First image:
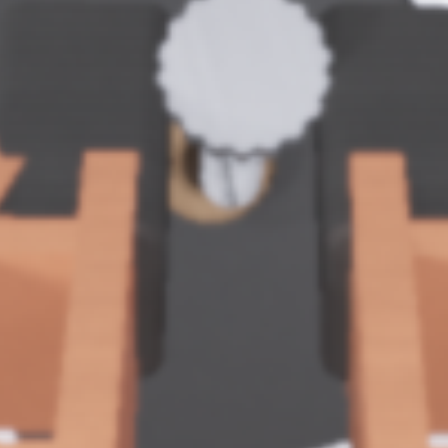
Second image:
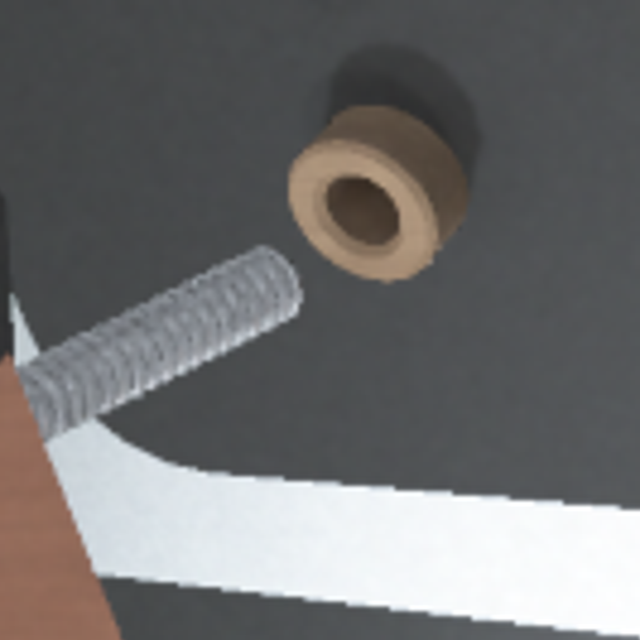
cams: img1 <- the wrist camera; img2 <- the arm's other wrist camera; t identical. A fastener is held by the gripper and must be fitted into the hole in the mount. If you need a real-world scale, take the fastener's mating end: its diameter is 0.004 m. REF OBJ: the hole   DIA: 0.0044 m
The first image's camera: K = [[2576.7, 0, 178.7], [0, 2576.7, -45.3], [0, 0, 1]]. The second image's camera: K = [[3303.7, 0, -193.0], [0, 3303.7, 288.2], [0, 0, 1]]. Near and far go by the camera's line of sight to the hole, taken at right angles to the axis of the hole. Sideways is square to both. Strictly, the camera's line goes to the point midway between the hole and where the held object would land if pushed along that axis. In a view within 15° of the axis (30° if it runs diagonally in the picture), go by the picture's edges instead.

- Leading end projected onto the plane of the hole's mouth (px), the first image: (246, 171)
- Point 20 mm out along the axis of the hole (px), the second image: (161, 437)
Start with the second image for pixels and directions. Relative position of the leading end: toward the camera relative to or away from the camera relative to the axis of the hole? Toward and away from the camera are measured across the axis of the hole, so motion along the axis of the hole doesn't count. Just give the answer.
Toward
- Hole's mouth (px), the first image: (210, 162)
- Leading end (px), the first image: (231, 180)
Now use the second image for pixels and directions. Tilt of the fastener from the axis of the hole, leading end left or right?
Right
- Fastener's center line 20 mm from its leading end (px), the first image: (238, 117)
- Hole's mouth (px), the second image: (358, 215)
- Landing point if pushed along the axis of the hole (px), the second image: (368, 178)
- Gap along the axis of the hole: 10 mm
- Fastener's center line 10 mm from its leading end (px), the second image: (131, 353)
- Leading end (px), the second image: (276, 281)
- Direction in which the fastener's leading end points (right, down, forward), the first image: [0.00, 0.28, 0.96]
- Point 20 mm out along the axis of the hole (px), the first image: (172, 180)
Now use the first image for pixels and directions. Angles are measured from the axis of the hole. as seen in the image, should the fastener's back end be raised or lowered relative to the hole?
it should be lowered.
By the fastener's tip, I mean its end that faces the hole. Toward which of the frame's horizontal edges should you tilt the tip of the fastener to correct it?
Toward the top edge
